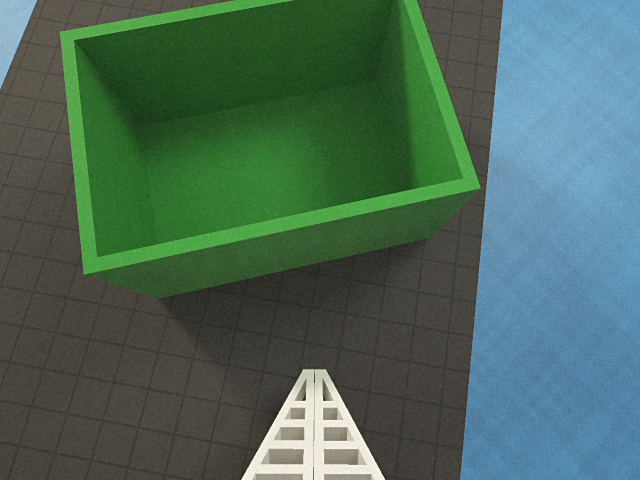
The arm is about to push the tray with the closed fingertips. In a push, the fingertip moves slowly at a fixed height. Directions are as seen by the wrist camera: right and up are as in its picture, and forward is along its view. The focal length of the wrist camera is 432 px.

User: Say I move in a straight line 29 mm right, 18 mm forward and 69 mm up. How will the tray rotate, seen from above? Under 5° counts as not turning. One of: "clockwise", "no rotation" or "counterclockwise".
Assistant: counterclockwise
